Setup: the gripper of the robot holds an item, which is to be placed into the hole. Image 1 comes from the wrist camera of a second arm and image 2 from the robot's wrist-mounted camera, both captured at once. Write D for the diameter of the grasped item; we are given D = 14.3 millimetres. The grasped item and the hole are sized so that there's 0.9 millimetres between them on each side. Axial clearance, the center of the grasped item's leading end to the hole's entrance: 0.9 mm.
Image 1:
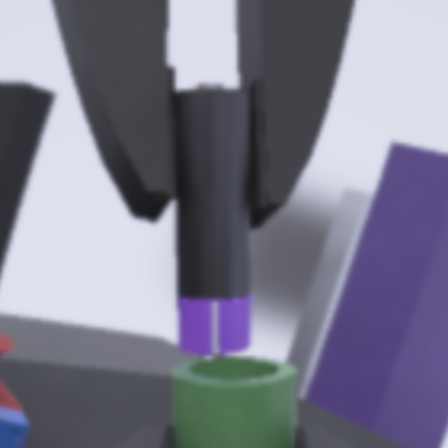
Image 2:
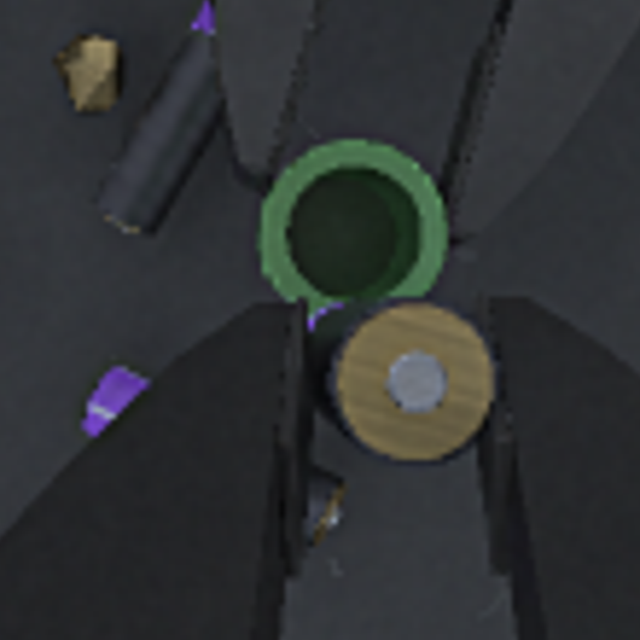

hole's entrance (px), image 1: (234, 368)
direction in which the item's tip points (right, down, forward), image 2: [-0.11, 0.03, 0.99]
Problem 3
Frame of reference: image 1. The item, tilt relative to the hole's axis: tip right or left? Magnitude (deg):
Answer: right, 0.7 degrees
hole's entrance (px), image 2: (354, 234)
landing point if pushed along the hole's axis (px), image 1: (214, 351)
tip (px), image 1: (214, 347)
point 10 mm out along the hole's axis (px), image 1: (234, 313)
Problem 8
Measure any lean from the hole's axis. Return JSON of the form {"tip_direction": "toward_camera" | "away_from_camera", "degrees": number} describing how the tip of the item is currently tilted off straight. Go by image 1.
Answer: {"tip_direction": "away_from_camera", "degrees": 2.7}
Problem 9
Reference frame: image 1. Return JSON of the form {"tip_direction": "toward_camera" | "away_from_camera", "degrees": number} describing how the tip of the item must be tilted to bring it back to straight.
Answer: {"tip_direction": "toward_camera", "degrees": 2.7}
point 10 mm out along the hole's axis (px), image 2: (362, 232)
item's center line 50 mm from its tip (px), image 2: (416, 382)
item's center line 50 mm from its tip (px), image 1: (210, 90)
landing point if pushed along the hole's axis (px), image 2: (351, 361)
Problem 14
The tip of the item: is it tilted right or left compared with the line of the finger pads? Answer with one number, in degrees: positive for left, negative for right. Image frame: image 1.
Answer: -7.6
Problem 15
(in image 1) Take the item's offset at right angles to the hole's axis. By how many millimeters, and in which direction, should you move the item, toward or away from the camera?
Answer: 14.6 mm toward the camera
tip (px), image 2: (352, 362)
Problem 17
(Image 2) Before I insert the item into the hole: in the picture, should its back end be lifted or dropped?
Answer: Dropped
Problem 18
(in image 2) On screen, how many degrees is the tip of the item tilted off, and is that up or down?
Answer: 2.4°, down
